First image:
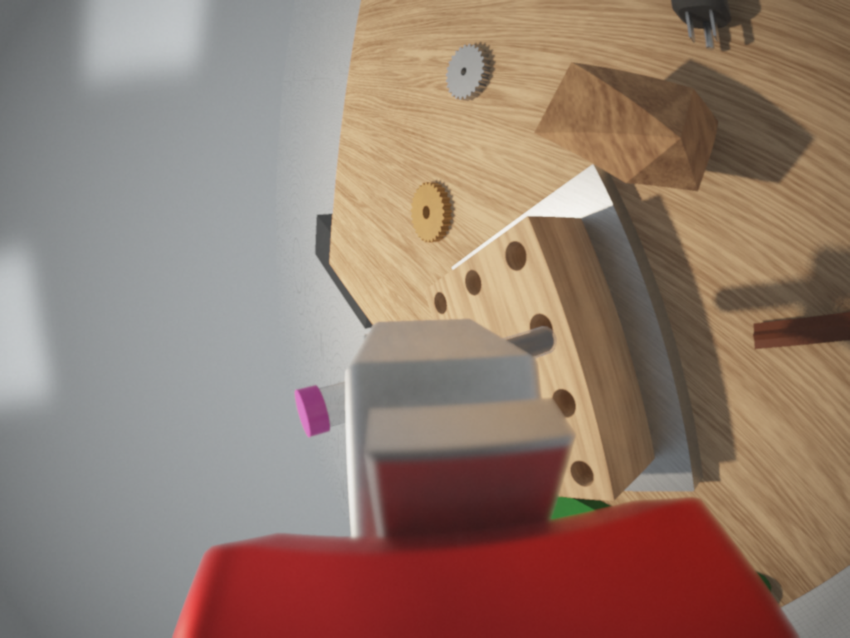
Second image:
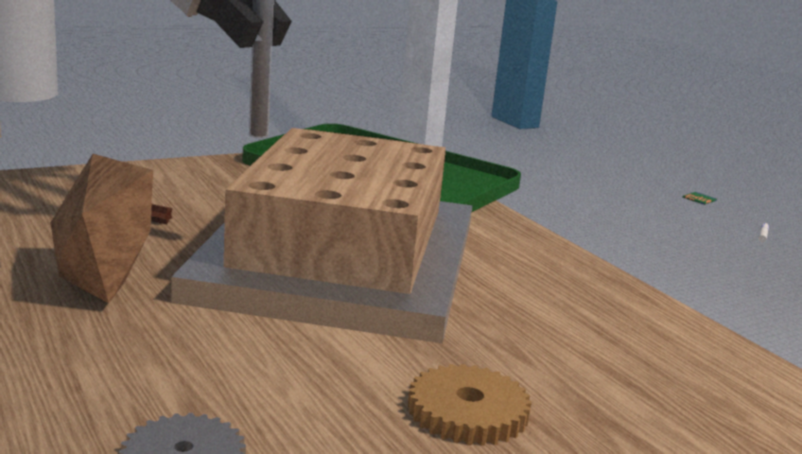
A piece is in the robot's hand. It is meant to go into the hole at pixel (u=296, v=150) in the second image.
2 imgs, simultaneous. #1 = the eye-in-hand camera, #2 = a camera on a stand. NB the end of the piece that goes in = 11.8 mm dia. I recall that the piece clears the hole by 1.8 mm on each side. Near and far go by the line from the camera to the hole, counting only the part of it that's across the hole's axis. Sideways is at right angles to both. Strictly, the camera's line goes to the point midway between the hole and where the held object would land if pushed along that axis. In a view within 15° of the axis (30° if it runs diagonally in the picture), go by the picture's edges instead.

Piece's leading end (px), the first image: (547, 339)
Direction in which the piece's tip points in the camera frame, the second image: [-0.09, 0.93, 0.35]
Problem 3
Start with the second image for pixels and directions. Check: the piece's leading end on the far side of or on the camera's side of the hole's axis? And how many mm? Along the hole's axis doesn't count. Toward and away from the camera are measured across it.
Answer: Camera's side, 27.5 mm
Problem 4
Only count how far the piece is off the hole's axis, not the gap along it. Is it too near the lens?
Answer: Yes
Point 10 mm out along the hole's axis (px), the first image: (551, 410)
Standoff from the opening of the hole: 16.0 mm
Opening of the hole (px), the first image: (563, 403)
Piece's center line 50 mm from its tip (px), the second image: (261, 53)
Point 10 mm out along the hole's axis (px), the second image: (296, 135)
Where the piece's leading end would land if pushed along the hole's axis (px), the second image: (257, 161)
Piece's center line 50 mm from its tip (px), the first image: (453, 369)
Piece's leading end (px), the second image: (258, 135)
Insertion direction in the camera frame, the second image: [-0.09, 0.93, 0.35]
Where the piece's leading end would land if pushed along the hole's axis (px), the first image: (568, 331)
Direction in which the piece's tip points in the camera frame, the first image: [0.84, -0.17, 0.51]
